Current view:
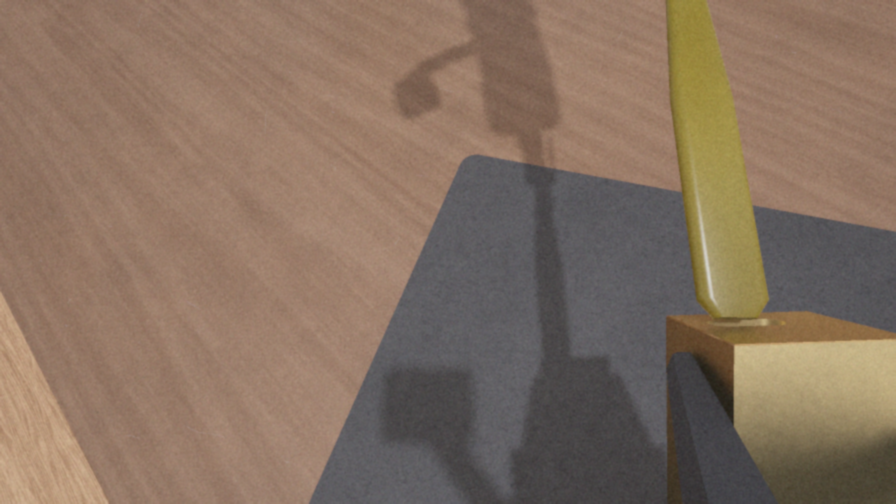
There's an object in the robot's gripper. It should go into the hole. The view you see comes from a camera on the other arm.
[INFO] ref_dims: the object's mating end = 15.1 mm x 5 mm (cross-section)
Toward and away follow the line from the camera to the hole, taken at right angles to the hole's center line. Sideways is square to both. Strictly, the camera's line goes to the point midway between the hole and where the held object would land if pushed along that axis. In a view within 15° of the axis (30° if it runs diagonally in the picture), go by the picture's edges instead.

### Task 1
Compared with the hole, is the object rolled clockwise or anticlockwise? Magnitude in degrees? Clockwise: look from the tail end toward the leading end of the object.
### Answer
0°
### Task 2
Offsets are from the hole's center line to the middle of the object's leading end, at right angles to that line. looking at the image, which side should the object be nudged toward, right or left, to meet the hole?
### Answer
right
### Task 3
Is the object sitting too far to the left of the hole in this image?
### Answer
Yes
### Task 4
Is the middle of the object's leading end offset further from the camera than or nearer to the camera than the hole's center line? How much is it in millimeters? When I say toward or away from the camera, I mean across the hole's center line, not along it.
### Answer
4.3 mm nearer
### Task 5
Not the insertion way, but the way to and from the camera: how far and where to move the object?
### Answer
4.3 mm farther from the camera
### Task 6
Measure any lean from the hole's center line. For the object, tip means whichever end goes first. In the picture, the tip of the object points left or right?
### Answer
right
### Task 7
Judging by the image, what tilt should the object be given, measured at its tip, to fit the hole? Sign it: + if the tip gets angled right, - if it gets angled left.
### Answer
-8°
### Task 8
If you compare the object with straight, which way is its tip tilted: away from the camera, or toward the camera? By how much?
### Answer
Toward the camera, 20 degrees
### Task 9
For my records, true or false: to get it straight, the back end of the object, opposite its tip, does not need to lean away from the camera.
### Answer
True
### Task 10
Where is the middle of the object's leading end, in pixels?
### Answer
(735, 318)
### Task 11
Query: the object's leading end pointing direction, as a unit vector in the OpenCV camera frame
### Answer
[-0.02, 0.95, -0.31]
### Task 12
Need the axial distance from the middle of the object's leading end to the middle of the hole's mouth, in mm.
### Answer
1.6
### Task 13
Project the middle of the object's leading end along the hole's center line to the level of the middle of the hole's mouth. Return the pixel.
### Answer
(735, 325)
